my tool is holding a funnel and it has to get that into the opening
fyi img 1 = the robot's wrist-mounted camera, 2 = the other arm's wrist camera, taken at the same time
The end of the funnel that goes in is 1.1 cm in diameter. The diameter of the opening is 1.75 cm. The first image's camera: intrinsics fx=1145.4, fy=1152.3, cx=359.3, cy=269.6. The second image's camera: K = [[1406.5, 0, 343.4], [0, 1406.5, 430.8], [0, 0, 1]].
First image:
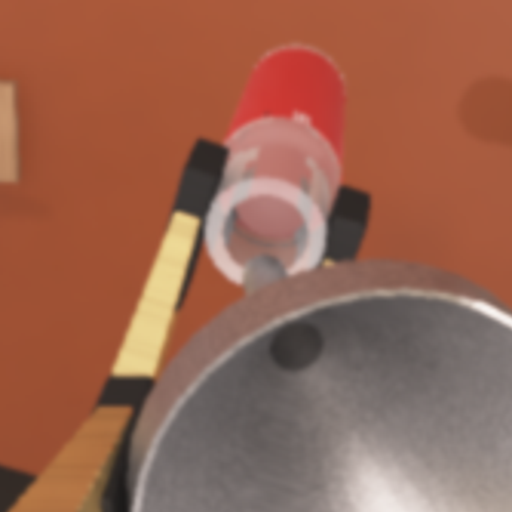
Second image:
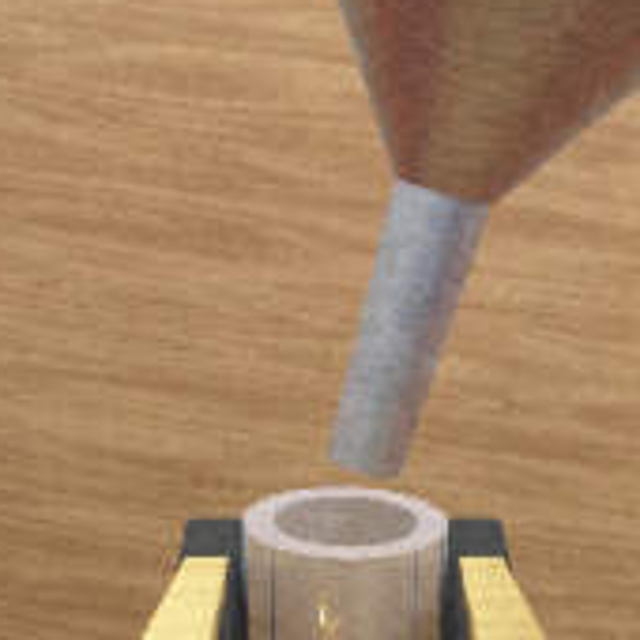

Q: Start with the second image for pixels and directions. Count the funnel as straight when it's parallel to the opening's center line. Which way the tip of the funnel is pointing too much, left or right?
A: It points too much to the left.
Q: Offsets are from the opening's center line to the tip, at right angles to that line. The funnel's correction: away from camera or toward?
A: Away from the camera.
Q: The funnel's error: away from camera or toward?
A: Toward the camera.
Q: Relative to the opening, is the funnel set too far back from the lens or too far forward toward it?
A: Too far forward toward the lens, 5 mm.
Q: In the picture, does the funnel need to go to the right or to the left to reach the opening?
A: It needs to go to the left.
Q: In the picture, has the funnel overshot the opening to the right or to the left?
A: It has overshot to the right.
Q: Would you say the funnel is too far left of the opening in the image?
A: No
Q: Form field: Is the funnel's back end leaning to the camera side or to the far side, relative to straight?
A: The back end leans 4° to the far side.
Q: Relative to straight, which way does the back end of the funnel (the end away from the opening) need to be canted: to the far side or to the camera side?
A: Camera side
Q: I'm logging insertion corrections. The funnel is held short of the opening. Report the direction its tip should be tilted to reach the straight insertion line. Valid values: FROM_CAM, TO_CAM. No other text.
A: FROM_CAM
